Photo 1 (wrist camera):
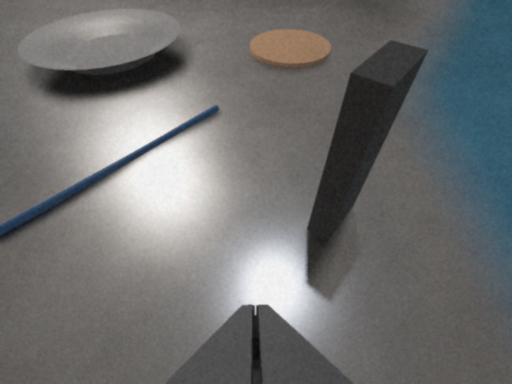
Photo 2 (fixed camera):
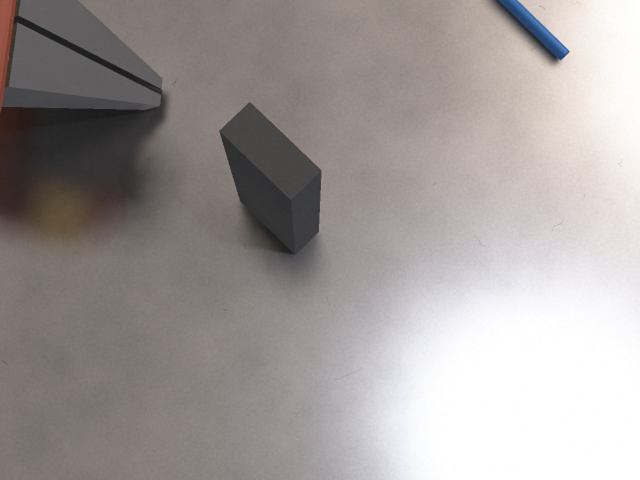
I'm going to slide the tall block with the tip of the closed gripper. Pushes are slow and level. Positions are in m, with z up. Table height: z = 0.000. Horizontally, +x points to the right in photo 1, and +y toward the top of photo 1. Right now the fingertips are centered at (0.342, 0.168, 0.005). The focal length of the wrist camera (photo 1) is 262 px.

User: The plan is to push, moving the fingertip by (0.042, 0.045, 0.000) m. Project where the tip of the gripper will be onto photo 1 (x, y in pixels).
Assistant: (331, 226)

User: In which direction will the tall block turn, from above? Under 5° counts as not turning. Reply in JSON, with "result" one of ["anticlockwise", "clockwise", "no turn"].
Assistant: {"result": "anticlockwise"}

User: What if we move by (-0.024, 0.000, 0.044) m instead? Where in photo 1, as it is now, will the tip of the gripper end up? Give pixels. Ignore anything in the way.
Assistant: (177, 275)

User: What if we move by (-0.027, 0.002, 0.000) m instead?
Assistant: (195, 309)
